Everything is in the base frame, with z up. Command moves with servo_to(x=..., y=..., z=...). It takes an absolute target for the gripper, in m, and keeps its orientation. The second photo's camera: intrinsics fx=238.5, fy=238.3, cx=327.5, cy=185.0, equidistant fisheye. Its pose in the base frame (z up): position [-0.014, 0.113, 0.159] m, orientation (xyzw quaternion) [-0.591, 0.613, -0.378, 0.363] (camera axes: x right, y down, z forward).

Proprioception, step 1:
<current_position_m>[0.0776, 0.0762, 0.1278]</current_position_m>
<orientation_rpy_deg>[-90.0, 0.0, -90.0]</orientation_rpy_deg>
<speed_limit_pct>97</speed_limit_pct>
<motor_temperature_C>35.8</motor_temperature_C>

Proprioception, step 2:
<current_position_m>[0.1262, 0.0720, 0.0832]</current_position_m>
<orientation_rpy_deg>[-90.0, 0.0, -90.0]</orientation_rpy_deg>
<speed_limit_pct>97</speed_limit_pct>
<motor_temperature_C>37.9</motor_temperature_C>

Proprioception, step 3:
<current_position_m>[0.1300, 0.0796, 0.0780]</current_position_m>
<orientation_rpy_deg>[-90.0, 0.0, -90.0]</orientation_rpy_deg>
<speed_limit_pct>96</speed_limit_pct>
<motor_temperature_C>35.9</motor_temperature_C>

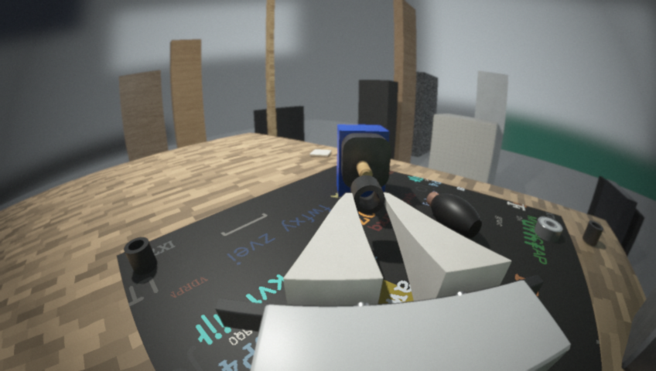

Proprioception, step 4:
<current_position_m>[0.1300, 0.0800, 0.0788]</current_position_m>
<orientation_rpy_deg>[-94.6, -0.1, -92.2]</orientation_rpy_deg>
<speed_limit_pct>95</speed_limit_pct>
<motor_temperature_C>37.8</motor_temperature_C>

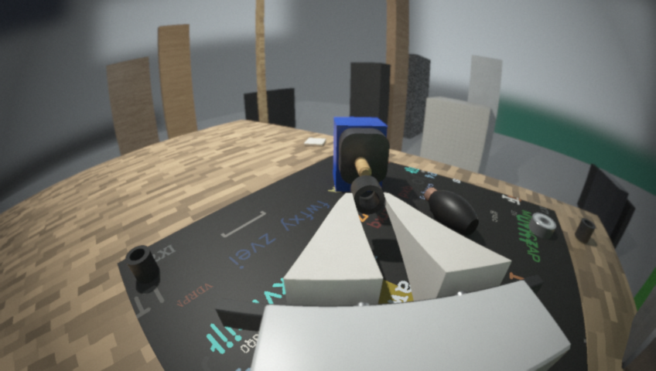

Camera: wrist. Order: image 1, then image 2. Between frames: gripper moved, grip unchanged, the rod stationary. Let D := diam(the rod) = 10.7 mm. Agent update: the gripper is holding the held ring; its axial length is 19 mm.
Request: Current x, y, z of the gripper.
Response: [0.1300, 0.0800, 0.0788]
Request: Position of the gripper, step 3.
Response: [0.1300, 0.0796, 0.0780]
